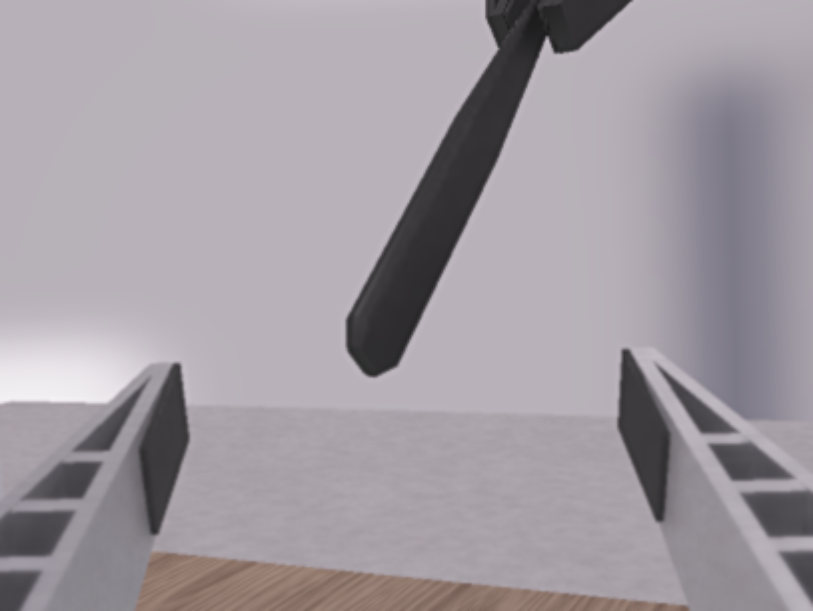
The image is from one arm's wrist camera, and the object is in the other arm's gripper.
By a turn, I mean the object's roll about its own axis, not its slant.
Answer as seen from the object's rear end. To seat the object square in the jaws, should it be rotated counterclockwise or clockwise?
counterclockwise
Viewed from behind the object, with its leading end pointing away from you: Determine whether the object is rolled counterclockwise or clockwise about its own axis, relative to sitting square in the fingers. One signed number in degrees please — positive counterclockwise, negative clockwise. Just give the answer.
-5
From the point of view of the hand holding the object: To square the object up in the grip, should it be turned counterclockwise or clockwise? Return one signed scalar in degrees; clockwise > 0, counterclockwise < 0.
-5
